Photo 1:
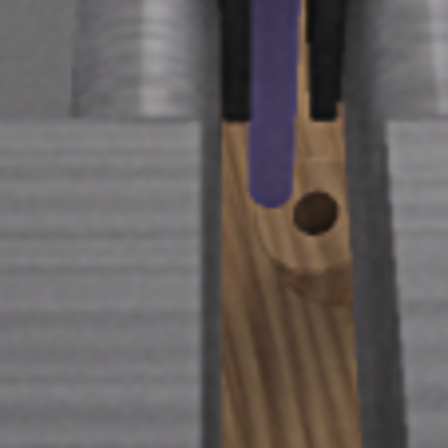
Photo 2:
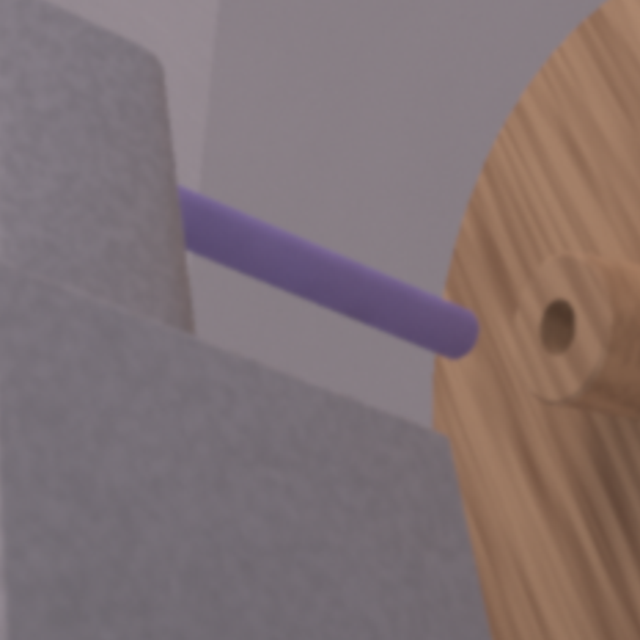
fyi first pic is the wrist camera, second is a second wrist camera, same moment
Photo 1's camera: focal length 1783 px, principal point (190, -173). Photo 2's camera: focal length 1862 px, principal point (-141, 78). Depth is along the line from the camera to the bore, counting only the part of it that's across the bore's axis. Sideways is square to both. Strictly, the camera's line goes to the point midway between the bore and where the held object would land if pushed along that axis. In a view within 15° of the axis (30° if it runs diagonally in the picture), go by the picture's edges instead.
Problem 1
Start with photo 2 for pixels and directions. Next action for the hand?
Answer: Tilt the grasped cylinder's back end 9.6° toward the bottom of the picture and 13.2° away from the viewer, pivoting on its tip. Shift the grasped cylinder 2.2 mm toward the top of the picture and 1.7 mm toward the viewer. Then slide it straight in.
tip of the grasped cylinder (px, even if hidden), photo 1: (270, 190)
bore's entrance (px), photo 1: (315, 213)
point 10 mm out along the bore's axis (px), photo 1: (291, 171)
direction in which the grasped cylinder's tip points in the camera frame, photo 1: [0.03, 0.62, 0.78]
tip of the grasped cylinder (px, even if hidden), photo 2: (462, 335)
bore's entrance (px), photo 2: (557, 327)
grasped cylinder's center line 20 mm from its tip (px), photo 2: (296, 266)
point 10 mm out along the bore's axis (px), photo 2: (458, 309)
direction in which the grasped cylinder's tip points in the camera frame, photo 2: [0.83, 0.35, 0.43]
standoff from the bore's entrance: 8.1 mm
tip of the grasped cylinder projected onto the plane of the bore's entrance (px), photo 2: (542, 350)
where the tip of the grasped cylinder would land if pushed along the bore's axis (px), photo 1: (291, 223)

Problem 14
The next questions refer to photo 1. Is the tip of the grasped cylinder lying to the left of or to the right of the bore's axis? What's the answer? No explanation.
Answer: left

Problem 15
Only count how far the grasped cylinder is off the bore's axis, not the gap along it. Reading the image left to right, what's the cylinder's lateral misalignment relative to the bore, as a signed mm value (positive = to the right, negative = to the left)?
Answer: -2.8 mm
